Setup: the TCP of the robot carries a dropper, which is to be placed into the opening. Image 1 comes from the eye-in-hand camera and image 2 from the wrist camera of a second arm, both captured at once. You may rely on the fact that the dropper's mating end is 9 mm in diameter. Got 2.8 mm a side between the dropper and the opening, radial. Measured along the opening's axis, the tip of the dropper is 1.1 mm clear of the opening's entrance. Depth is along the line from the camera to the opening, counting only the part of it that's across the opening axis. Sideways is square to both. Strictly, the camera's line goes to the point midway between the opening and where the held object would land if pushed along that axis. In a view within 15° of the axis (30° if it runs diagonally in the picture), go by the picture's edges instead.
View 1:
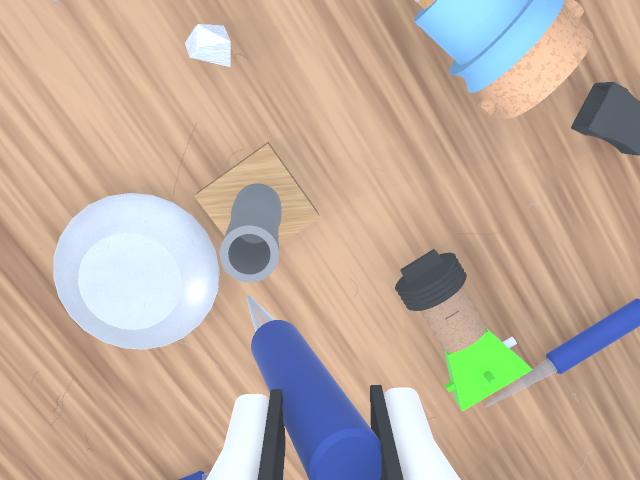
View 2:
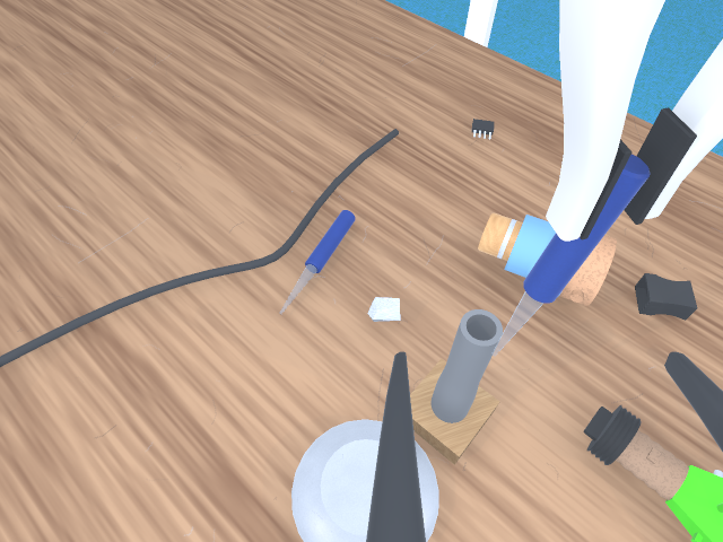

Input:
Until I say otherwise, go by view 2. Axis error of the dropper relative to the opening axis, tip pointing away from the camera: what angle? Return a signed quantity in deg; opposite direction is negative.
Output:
-10
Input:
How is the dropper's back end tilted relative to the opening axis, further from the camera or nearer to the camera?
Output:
further
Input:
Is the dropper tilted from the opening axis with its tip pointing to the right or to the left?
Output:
left
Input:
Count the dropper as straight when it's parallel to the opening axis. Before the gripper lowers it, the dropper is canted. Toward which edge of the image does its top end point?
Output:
Right
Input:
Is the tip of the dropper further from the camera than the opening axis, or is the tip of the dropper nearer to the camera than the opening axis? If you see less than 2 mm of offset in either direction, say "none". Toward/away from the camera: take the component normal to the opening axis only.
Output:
nearer
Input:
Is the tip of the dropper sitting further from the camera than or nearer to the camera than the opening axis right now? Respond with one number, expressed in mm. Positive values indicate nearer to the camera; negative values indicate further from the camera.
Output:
11.8
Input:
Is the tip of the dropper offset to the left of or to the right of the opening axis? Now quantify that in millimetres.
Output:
right, 10.2 mm
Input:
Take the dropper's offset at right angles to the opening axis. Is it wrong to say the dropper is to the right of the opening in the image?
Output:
No
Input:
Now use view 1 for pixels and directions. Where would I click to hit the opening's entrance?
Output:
(249,254)
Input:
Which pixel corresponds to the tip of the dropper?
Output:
(249,298)
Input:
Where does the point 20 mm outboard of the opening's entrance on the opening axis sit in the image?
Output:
(246,270)
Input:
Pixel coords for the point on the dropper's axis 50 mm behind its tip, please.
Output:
(277,347)
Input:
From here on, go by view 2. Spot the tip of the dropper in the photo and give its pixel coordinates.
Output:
(493,354)
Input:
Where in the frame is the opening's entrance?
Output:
(481,327)
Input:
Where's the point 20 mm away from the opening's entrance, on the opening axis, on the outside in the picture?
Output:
(490,304)
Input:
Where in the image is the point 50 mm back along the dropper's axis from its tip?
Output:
(542,286)
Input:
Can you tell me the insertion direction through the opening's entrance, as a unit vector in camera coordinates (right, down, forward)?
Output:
[-0.03, 0.60, 0.80]
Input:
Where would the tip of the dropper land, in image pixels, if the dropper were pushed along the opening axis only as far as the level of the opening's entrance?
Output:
(493,355)
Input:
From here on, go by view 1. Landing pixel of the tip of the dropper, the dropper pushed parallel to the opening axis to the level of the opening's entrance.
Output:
(249,297)
